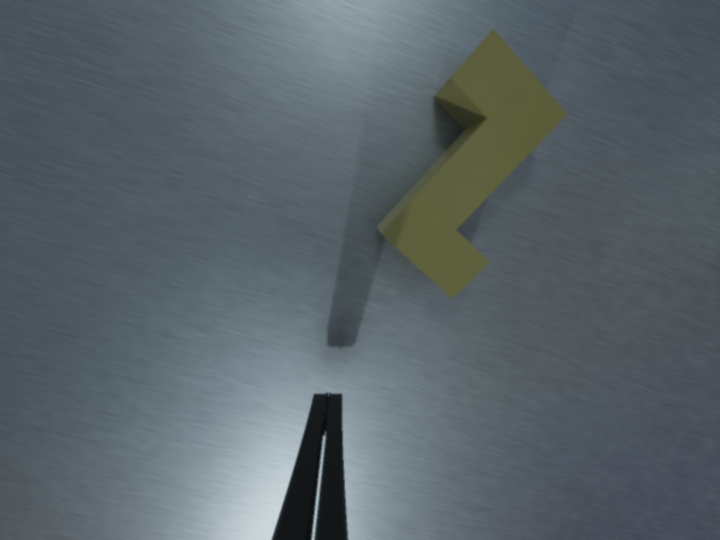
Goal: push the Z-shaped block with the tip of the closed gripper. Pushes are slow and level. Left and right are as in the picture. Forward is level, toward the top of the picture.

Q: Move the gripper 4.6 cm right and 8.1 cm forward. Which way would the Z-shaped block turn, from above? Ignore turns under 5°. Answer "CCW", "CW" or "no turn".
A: no turn

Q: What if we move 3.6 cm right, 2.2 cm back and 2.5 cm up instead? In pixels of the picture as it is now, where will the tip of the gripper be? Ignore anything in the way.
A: [412, 482]

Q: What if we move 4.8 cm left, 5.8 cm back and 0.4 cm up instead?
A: [233, 508]

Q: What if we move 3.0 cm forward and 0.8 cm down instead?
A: [328, 334]

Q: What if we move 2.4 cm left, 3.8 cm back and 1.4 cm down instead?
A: [287, 445]
